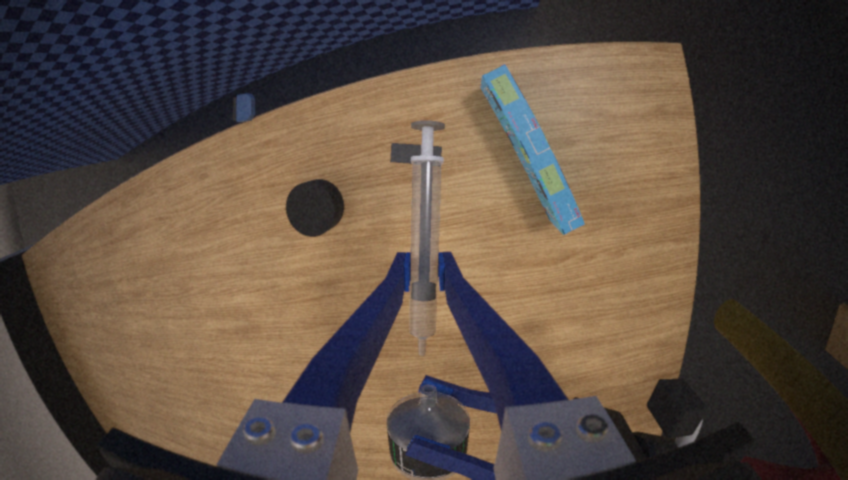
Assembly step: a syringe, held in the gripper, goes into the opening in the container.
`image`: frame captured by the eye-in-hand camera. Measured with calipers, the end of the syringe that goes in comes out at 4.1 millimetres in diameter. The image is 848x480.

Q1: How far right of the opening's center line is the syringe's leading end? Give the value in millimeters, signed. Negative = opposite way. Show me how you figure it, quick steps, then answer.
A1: Tip at (421,354), opening at (428,389)
Gap along the axis ≈ 24.3 mm
Pushed straight in, it lands at (422,393)
Its miss has a component of 5.7 px left
Scale that way ≈ 2.01 px/mm
Offset = 5.7 / 2.01 = 2.8 mm
=> -2.8
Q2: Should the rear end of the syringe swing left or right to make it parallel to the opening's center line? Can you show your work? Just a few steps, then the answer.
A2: Tip at (421,354)
50 mm back along its center line: (424,246)
If it were straight, that would be at (420,250)
The difference has a component of 4.2 px right
At about 2.43 px/mm, that's 4.2 / 2.43 = 1.7 mm
Its rear end leans asin(1.7 / 50) = 2° that way, so its tip points left
=> left
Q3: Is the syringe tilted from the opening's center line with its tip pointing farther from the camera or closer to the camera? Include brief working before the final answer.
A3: If it were straight, the syringe would be seen about 55° from end-on
It's seen about 63° from end-on
Its rear end leans 63 - 55 = 8° farther from the camera, so its tip points closer to the camera
=> closer
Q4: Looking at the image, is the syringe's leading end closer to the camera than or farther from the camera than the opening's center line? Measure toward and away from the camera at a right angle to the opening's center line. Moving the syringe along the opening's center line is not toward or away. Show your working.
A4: Tip at (421,354), opening at (428,389)
Gap along the axis ≈ 24.3 mm
Pushed straight in, it lands at (422,393)
Its miss has a component of 3.9 px closer to the camera
Scale that way ≈ 1.28 px/mm
Offset = 3.9 / 1.28 = 3.0 mm
=> closer
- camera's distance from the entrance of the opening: 17.5 cm
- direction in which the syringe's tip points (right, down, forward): [-0.03, 0.99, 0.13]
